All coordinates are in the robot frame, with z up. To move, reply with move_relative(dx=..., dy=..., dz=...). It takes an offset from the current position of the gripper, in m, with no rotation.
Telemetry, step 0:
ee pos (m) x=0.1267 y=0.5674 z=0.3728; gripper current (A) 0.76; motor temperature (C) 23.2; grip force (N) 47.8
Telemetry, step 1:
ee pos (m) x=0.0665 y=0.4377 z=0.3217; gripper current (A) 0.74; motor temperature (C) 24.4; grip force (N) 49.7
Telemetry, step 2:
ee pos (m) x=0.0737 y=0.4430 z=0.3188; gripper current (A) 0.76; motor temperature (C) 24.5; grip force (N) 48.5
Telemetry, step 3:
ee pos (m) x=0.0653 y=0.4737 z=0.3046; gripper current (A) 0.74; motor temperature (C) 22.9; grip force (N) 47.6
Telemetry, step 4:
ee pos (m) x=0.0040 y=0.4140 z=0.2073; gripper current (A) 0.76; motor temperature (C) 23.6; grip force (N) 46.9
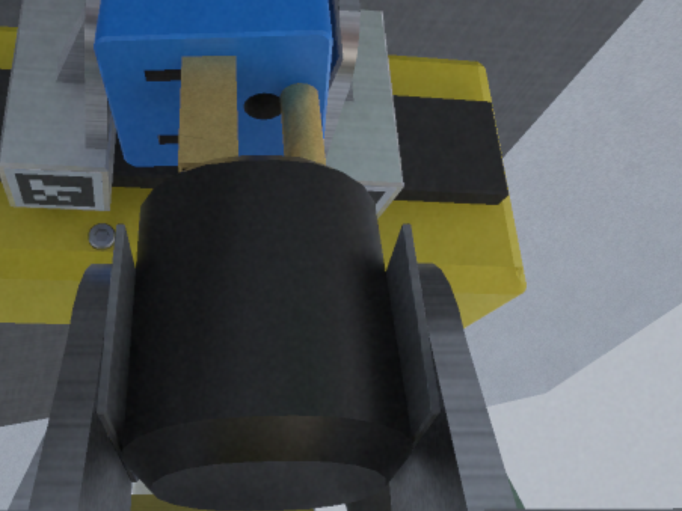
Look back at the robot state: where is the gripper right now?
x=0.0040 y=0.4140 z=0.2073
